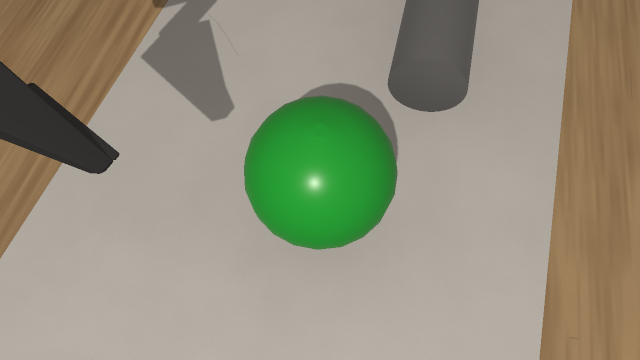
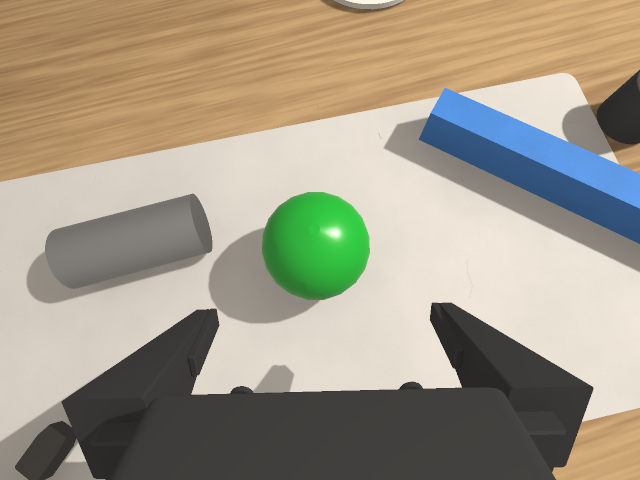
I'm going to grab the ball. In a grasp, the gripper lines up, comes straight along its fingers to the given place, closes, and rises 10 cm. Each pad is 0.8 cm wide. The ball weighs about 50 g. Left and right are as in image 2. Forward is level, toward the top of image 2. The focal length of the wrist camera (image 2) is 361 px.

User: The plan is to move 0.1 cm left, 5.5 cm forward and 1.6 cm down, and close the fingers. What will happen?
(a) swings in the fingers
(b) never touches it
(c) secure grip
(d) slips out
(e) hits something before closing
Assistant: b
